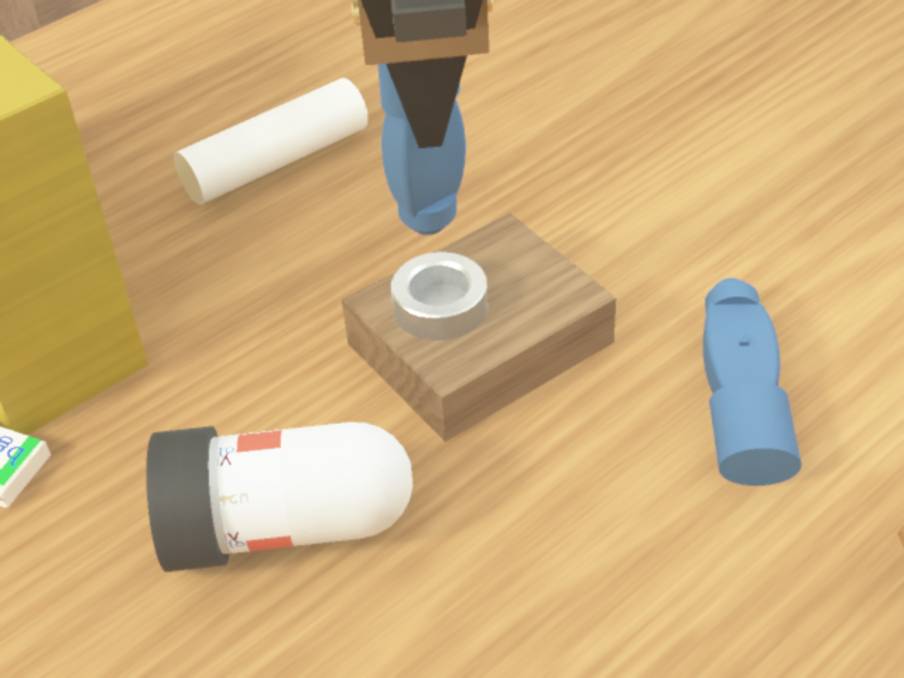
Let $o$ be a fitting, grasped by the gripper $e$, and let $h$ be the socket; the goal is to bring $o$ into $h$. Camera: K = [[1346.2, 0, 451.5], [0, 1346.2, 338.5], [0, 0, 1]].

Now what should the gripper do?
Swing the fitting's rear end 5 degrees away from the viewer, pivoting on its tip. Move the fitting 1.4 mm to the right and 2.3 mm toward the viewer. Then push it straight in.
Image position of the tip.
(428, 223)
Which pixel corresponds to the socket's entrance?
(438, 282)
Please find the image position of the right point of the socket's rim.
(468, 280)
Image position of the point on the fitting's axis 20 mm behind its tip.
(424, 160)
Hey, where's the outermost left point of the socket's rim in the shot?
(408, 285)
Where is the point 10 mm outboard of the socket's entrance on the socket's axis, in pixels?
(436, 252)
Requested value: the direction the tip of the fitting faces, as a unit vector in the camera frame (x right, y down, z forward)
[0.03, 0.64, 0.77]
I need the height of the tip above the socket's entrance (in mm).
17.2 mm
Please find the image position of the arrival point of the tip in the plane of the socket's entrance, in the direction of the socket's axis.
(432, 277)
